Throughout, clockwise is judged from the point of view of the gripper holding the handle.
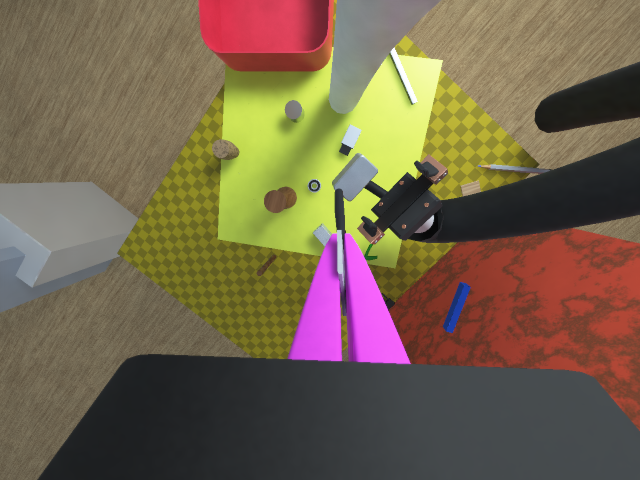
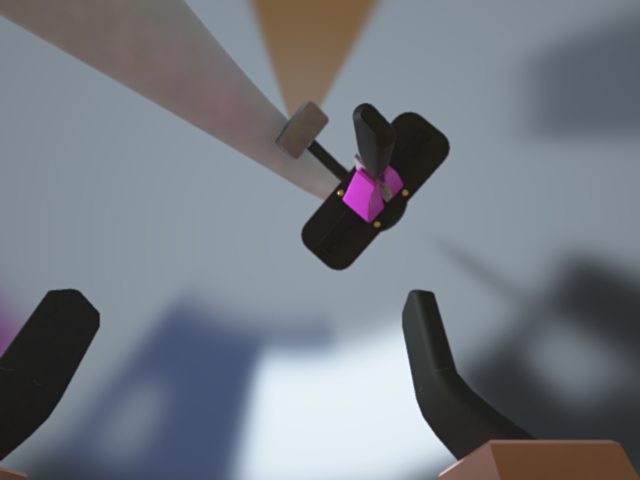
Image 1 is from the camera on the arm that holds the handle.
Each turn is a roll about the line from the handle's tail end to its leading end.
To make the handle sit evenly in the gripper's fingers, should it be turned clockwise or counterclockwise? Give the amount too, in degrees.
clockwise, 7°
